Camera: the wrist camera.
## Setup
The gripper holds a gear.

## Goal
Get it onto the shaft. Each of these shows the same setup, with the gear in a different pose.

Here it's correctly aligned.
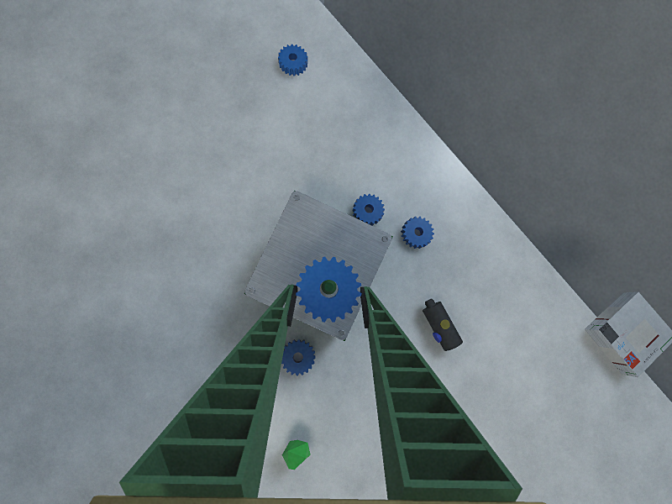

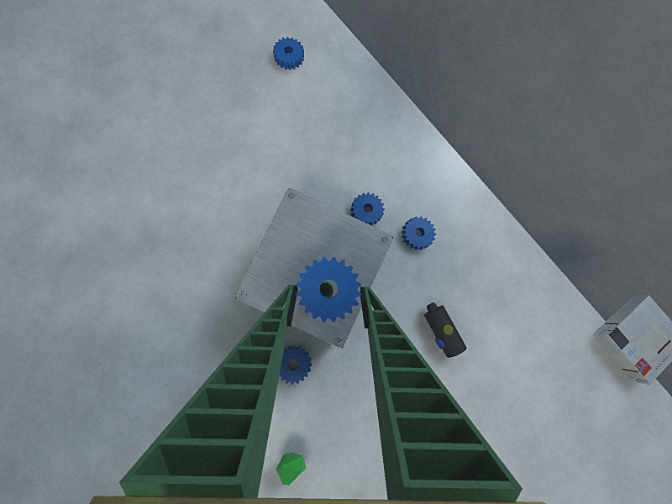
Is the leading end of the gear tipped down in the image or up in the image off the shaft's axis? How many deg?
up, 0.3 deg

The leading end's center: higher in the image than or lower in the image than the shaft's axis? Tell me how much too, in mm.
higher, 2 mm

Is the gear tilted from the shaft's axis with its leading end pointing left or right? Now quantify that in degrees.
right, 0.3 deg

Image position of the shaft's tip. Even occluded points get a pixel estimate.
[325, 291]

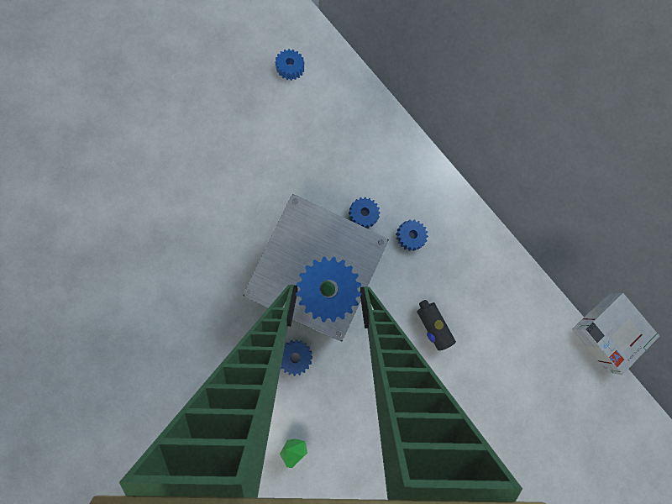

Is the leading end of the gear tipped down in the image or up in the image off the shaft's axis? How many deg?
0.0 deg

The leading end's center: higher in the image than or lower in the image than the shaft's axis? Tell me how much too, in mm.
higher, 2 mm

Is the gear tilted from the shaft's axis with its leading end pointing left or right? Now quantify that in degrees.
right, 1.3 deg

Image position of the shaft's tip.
[328, 289]

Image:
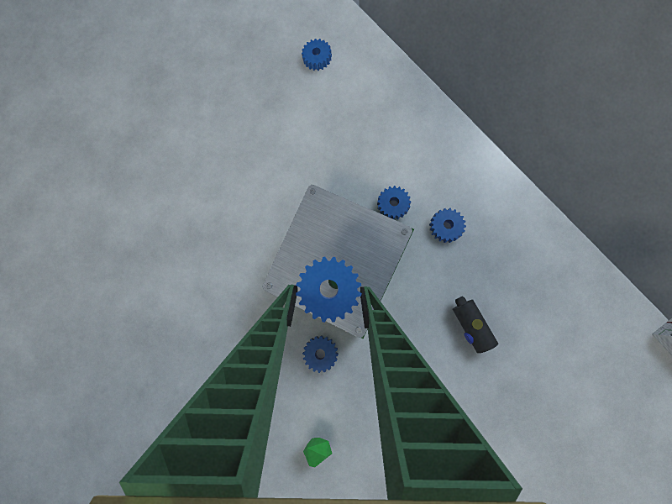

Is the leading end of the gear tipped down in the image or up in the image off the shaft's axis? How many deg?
down, 0.1 deg

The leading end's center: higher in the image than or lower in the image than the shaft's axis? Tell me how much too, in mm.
lower, 4 mm

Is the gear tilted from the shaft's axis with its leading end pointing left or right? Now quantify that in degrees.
left, 8.5 deg

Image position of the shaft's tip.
[335, 281]

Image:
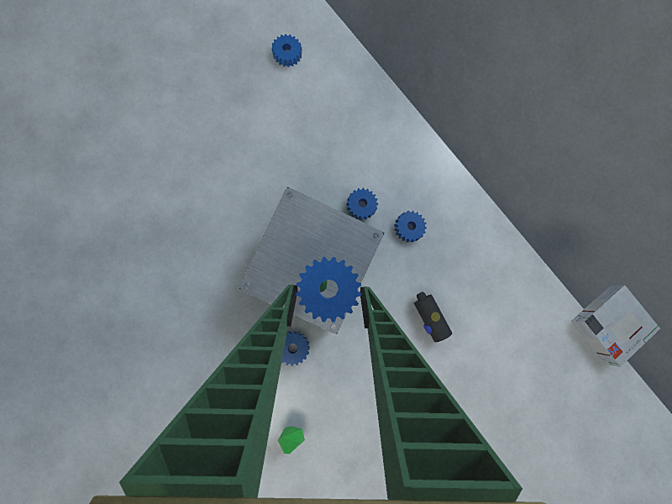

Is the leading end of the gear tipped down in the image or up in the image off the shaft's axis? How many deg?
down, 2.7 deg

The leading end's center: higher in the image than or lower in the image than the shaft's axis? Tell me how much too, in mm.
higher, 1 mm

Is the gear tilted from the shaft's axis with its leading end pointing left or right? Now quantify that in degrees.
right, 0.1 deg

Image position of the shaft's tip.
[319, 285]

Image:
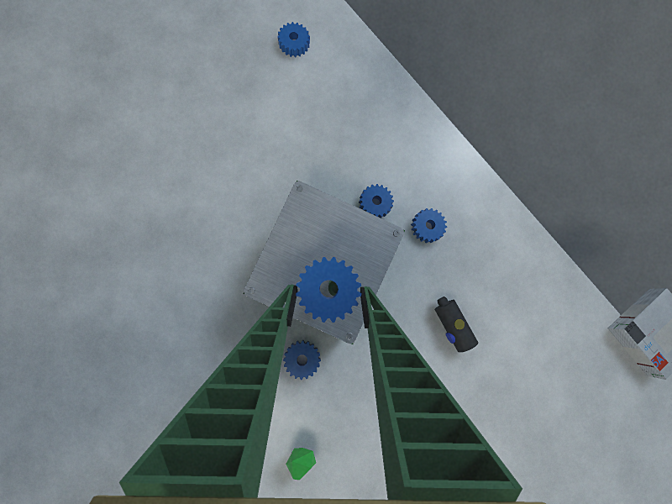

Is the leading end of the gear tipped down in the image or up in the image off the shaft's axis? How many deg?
0.0 deg

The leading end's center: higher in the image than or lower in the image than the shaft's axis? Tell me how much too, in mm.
0 mm

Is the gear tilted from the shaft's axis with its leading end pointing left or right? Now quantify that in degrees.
0.0 deg

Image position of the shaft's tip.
[336, 288]

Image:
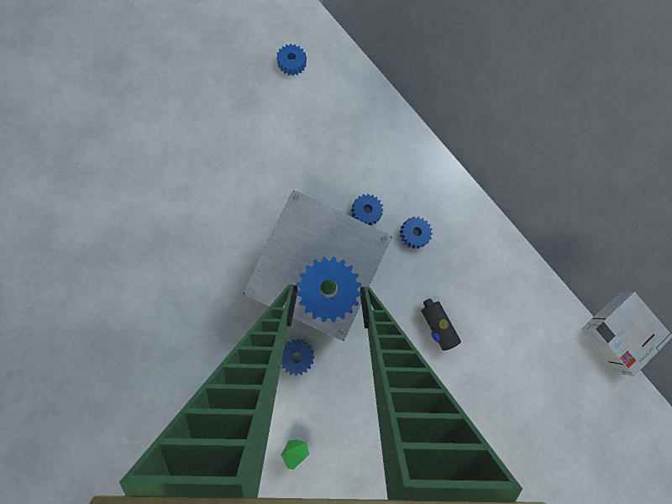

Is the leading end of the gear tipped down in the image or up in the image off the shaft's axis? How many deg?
down, 0.4 deg

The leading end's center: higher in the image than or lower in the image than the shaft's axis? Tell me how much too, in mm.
0 mm

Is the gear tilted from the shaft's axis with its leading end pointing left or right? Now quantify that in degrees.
right, 0.2 deg

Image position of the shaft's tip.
[328, 287]

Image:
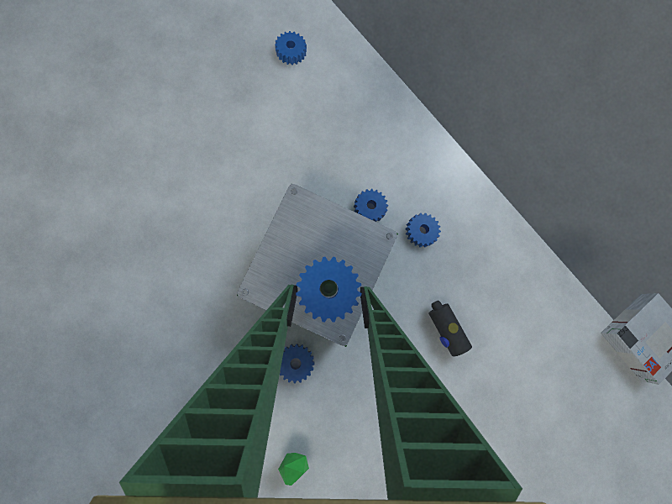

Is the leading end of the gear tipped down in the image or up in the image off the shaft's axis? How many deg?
0.0 deg

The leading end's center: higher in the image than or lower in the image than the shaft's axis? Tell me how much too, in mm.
0 mm

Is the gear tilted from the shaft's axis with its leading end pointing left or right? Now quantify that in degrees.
left, 0.2 deg

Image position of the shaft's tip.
[328, 288]
